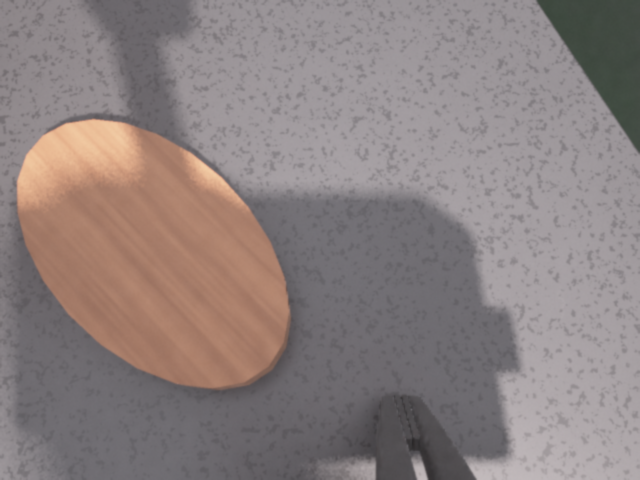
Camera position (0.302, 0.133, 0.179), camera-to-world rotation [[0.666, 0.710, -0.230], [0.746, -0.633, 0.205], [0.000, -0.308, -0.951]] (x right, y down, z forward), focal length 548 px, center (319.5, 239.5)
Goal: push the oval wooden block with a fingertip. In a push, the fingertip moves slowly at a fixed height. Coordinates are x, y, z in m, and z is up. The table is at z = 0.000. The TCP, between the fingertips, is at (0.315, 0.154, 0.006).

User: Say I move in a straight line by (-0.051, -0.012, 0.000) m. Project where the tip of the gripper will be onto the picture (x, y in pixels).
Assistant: (261, 302)

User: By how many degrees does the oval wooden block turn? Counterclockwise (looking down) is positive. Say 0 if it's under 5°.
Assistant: 0

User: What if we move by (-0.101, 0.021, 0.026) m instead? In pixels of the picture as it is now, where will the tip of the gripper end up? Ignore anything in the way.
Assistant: (231, 94)

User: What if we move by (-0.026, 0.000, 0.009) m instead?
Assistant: (342, 333)

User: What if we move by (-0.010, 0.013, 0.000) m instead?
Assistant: (407, 347)

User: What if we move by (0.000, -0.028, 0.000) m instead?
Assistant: (332, 466)
